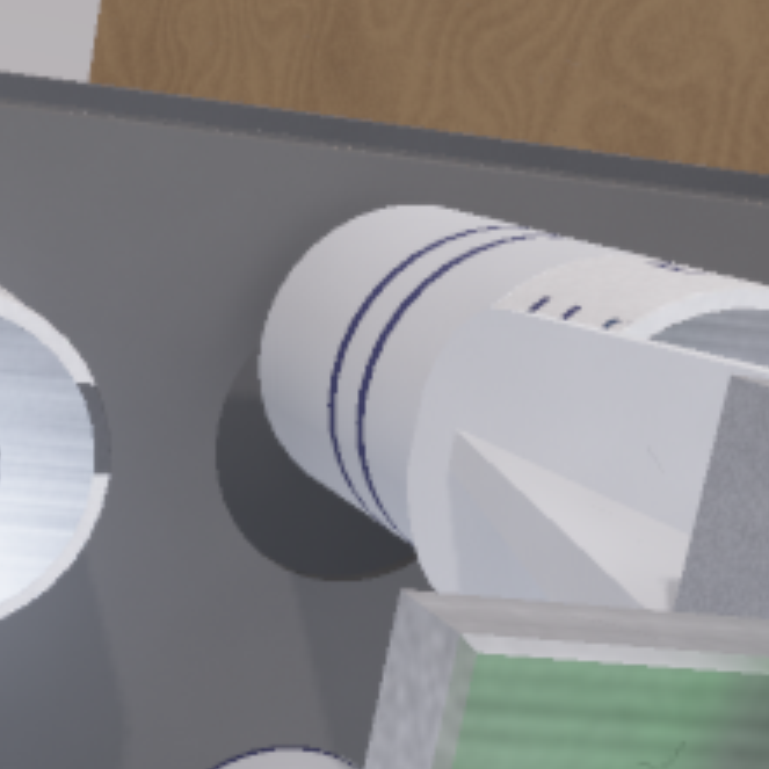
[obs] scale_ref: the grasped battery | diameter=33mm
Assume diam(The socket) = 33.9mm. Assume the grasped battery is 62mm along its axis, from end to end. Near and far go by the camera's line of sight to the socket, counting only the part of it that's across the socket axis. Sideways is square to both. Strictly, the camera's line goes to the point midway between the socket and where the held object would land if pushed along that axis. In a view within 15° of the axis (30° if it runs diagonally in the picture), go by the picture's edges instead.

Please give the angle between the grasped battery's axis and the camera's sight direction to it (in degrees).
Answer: 26 deg

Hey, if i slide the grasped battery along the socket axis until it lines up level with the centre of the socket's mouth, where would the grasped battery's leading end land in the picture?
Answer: [385, 347]

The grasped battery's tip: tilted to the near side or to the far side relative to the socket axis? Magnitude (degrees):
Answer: 0 deg

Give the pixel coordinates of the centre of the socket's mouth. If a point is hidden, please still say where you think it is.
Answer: [357, 440]

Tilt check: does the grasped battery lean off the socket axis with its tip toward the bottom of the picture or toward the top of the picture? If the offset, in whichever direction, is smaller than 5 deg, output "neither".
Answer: neither

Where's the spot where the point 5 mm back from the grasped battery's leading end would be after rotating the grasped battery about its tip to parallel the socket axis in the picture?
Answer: [420, 363]

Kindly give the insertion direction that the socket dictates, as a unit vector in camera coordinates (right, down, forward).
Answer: [-0.16, -0.27, 0.95]

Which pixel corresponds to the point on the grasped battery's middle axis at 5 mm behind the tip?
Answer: [420, 363]

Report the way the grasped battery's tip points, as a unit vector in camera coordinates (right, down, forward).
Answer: [-0.16, -0.27, 0.95]
